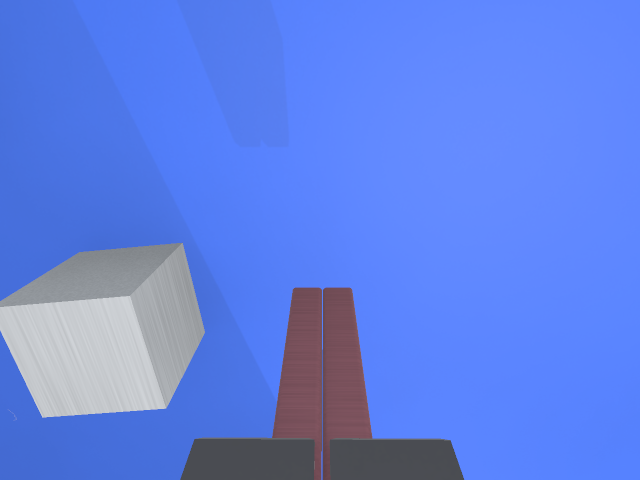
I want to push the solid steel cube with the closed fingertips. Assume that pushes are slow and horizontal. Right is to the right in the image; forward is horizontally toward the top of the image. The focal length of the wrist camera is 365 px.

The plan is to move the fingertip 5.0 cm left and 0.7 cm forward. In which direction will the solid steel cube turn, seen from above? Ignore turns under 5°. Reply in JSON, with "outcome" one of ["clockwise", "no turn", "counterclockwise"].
{"outcome": "counterclockwise"}
